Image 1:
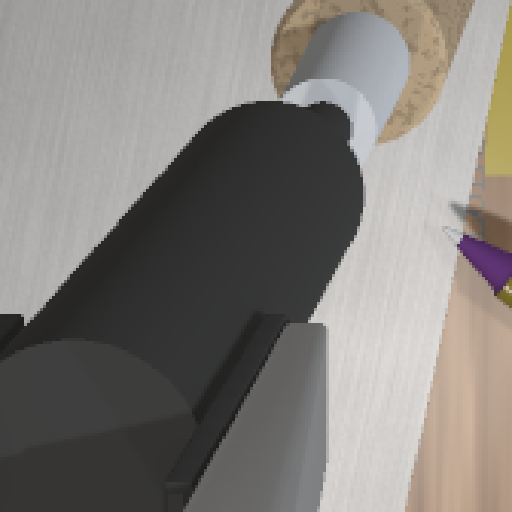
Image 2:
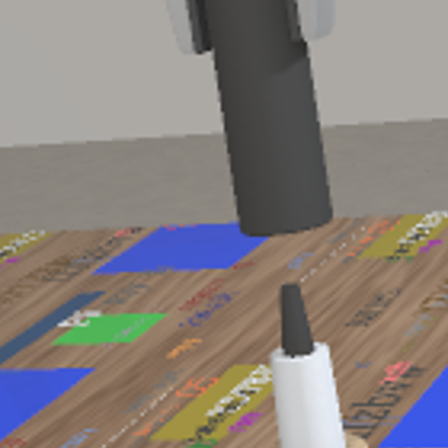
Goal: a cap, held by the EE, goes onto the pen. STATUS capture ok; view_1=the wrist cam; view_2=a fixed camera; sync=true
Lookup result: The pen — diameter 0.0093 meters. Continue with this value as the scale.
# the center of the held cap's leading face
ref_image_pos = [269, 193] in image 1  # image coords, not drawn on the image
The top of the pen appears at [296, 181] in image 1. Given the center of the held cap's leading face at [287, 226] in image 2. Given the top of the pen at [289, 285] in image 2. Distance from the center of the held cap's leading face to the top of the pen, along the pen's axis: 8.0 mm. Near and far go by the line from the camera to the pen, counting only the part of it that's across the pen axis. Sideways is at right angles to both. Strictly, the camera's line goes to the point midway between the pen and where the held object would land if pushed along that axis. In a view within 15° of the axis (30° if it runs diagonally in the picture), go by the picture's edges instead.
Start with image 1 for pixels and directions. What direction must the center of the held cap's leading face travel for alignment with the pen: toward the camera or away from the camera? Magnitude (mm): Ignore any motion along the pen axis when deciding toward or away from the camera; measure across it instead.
away, 2.3 mm
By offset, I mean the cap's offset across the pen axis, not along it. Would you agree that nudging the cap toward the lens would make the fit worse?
Yes
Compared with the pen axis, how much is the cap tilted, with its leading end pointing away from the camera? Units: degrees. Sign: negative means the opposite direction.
2
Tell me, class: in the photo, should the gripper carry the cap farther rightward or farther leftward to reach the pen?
It should carry it farther rightward.
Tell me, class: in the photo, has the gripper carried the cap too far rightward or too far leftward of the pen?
It has carried it too far leftward.
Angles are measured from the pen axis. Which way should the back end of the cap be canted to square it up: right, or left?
It should be canted right.
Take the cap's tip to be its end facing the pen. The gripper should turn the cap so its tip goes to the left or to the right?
So the tip goes to the left.
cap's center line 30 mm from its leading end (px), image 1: [121, 405]
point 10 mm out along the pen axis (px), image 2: [279, 217]
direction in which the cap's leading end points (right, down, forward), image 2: [0.15, 0.99, 0.08]
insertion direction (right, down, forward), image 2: [0.14, 0.98, 0.14]
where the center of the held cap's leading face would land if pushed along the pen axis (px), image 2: [295, 280]
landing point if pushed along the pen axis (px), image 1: [295, 147]
